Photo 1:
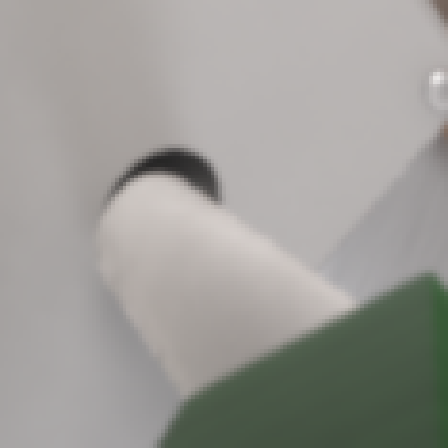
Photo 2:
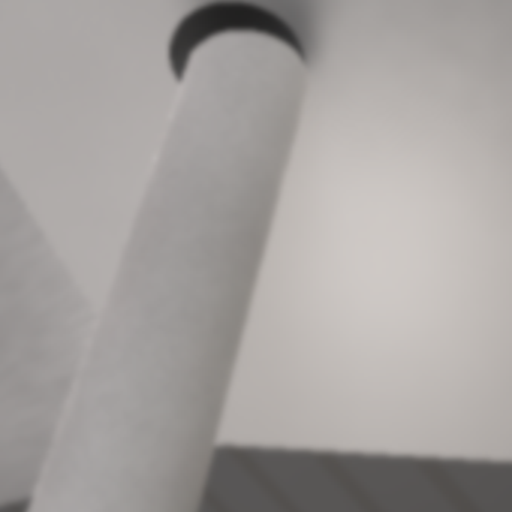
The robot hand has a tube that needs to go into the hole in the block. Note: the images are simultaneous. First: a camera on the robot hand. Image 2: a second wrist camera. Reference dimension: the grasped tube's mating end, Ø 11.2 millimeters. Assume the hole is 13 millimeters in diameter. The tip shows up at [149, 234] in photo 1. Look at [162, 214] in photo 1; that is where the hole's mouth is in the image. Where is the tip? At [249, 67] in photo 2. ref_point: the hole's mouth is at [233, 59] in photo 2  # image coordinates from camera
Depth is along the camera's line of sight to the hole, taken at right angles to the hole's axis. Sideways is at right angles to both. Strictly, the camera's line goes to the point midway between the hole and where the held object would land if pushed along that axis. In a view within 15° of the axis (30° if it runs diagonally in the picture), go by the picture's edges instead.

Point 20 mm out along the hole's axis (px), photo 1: [224, 328]
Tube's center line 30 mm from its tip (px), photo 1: [226, 312]
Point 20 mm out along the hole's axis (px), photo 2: [174, 182]
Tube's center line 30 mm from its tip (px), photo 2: [162, 347]
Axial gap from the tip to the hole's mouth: 1.7 mm
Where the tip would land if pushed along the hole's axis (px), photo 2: [253, 58]
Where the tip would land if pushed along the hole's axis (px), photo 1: [145, 226]
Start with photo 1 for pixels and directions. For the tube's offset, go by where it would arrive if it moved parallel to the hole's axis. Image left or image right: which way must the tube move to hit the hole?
Image right
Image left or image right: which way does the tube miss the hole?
Image left
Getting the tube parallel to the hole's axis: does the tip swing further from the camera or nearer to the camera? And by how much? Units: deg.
Nearer, 17°
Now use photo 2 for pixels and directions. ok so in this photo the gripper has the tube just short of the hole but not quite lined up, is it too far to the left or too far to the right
too far to the right
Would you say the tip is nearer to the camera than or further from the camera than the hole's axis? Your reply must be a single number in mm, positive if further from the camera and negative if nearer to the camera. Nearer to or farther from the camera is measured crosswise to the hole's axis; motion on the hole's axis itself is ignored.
-1.0
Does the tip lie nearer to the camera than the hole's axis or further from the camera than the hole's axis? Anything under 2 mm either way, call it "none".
none
